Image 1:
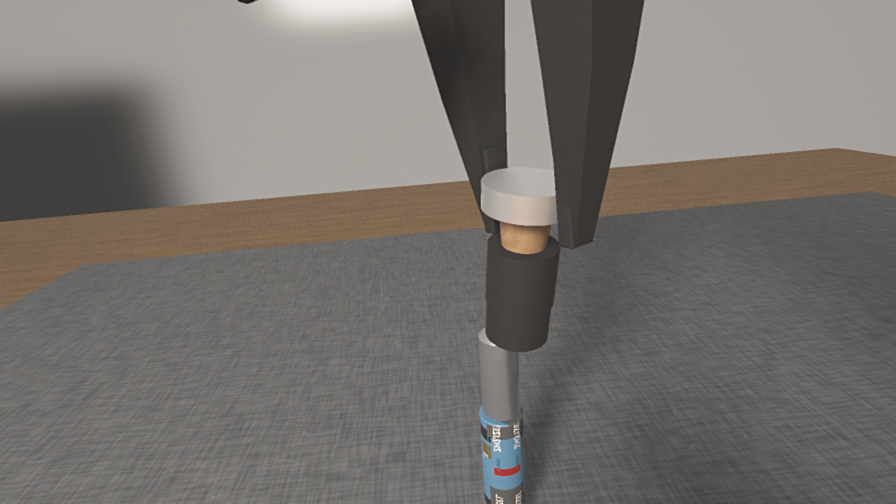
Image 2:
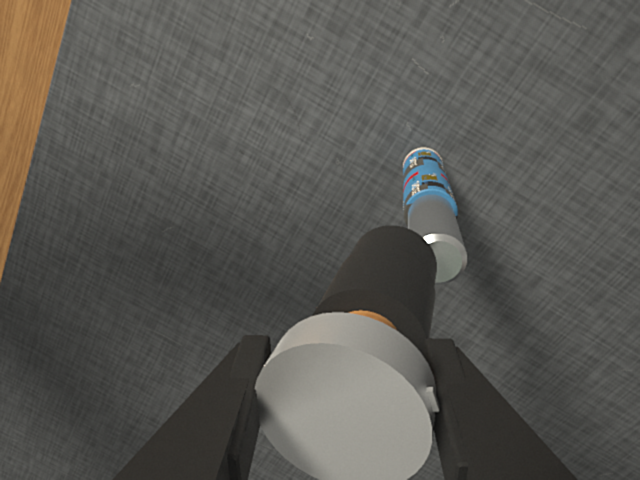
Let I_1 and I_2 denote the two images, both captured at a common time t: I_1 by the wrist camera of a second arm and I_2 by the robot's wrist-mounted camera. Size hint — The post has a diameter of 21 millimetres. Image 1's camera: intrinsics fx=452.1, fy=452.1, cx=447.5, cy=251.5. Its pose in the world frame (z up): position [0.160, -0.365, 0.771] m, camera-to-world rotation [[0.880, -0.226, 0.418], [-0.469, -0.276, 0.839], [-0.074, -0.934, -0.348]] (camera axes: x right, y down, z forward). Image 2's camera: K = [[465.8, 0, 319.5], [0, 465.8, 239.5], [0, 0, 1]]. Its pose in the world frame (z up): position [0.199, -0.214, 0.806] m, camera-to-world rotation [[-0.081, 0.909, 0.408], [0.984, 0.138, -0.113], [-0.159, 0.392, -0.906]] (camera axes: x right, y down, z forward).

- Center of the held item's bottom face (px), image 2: [393, 264]
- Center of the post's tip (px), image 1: [497, 331]
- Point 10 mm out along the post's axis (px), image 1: [497, 315]
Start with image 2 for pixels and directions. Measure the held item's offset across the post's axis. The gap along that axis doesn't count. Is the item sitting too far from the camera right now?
No
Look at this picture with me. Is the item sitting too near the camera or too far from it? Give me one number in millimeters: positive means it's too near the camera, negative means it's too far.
+4 mm
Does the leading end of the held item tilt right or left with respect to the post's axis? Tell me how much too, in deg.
Right, 8°
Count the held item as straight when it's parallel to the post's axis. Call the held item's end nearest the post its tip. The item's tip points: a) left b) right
b
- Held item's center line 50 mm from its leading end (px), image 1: [523, 240]
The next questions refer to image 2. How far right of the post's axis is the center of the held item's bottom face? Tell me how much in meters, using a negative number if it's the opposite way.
-0.016
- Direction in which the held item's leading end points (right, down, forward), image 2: [0.29, -0.38, 0.88]
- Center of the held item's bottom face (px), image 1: [516, 332]
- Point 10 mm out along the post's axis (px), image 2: [440, 274]
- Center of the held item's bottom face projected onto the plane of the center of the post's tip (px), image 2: [393, 255]
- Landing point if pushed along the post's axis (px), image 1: [516, 345]
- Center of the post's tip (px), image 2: [438, 262]
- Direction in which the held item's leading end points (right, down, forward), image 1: [0.00, 0.89, 0.45]
